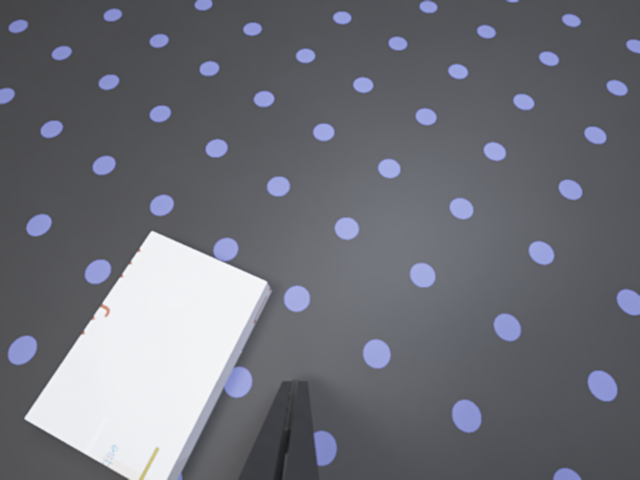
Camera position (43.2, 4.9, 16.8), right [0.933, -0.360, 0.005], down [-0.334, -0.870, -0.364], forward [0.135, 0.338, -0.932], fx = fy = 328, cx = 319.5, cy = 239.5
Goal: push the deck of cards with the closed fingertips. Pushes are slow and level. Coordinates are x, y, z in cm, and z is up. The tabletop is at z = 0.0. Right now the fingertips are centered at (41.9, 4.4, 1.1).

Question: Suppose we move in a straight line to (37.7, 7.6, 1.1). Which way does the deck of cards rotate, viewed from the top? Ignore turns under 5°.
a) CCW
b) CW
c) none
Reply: c

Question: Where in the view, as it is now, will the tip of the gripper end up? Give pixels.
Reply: (184, 354)

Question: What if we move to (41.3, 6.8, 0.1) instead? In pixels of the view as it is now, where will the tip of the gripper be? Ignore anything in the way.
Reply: (268, 342)

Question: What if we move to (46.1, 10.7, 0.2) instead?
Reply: (329, 240)

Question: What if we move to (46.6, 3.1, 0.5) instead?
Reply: (401, 377)

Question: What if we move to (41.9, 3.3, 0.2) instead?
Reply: (305, 413)
